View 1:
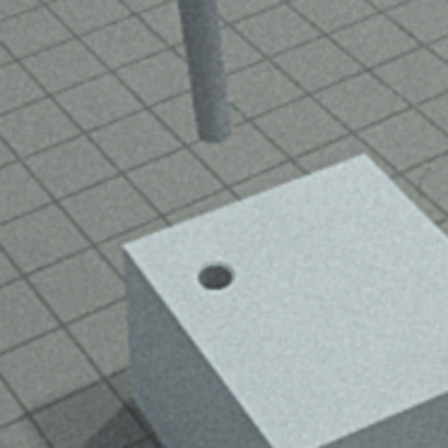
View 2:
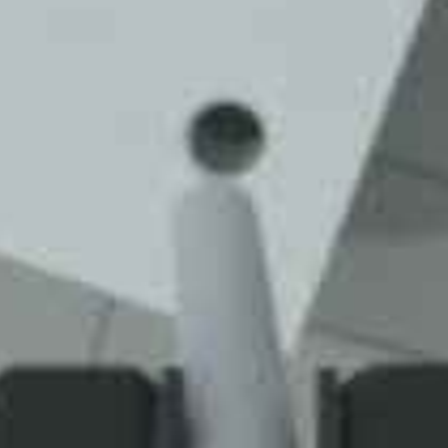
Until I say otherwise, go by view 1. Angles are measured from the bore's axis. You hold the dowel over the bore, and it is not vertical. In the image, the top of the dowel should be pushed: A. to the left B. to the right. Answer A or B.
B
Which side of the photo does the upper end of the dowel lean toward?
The left.
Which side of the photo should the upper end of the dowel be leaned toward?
The right.
